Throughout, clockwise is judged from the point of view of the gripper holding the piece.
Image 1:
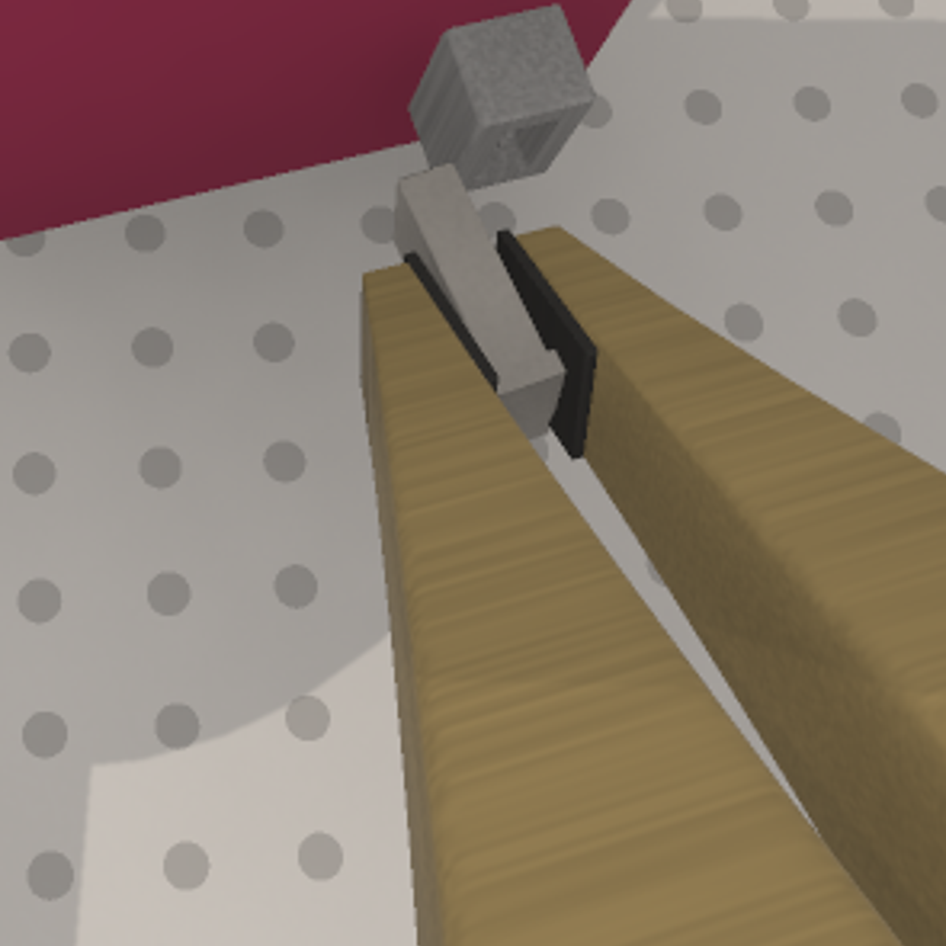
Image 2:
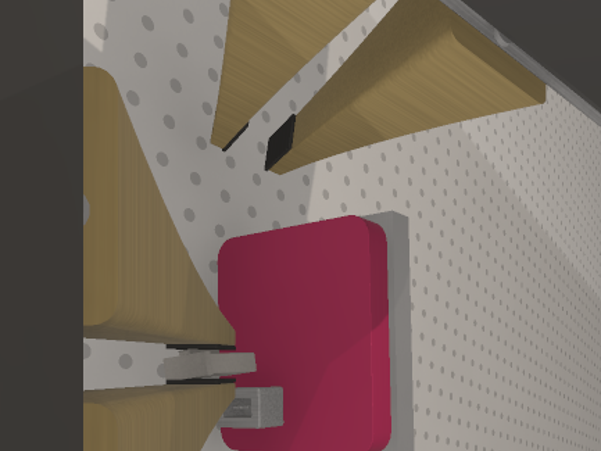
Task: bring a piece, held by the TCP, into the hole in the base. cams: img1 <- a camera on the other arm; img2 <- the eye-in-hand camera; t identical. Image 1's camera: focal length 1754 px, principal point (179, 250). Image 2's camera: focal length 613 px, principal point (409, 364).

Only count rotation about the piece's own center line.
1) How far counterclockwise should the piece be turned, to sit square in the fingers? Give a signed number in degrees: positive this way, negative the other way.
-8
